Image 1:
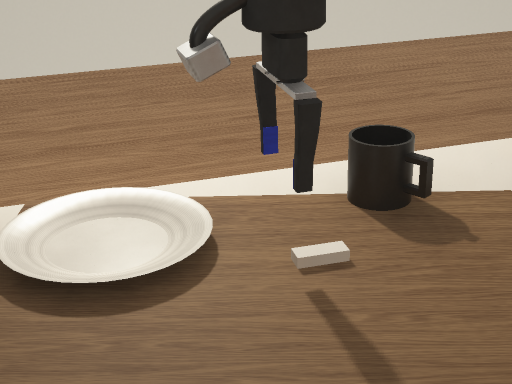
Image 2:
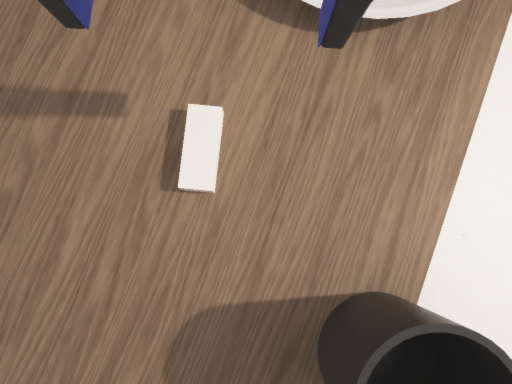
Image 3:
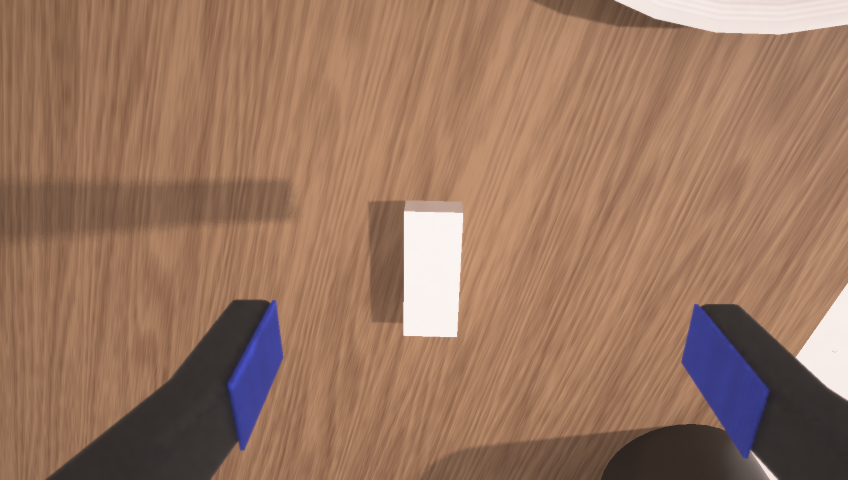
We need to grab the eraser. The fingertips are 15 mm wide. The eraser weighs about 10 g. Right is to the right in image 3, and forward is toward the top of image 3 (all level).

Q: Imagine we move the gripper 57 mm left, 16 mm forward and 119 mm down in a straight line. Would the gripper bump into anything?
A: Yes
